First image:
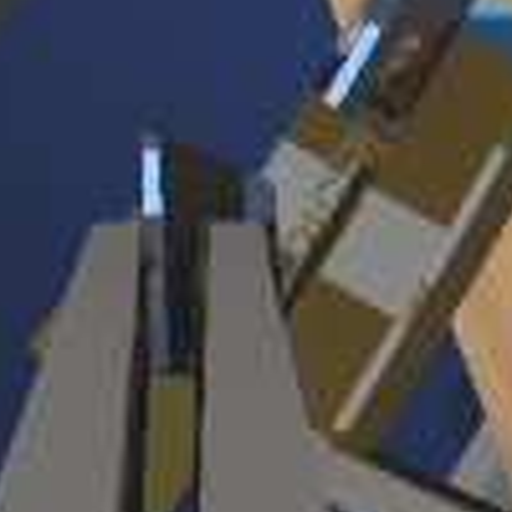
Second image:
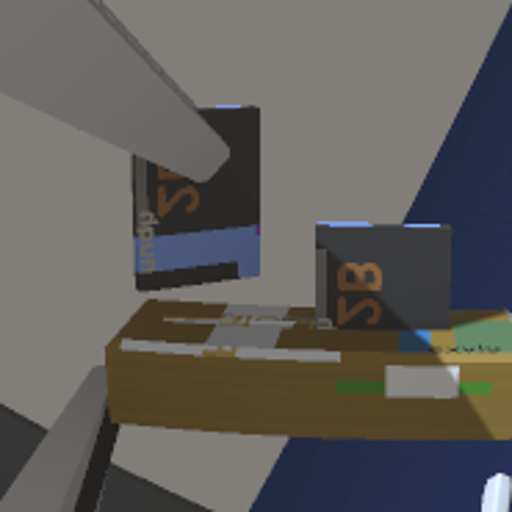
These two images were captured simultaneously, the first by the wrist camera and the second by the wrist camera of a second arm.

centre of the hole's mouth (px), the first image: (313, 257)
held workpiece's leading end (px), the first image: (273, 286)
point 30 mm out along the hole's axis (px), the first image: (213, 221)
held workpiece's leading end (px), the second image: (199, 283)
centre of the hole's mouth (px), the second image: (226, 321)
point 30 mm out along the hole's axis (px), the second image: (223, 161)
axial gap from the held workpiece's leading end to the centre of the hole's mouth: 7.3 mm
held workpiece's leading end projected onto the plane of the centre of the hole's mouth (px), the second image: (200, 320)
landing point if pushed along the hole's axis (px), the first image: (295, 292)

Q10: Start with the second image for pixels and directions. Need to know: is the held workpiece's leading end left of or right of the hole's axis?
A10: left

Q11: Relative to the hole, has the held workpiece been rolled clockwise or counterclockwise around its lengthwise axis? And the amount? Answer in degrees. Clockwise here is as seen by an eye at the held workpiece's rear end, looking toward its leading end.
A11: counterclockwise, 36°
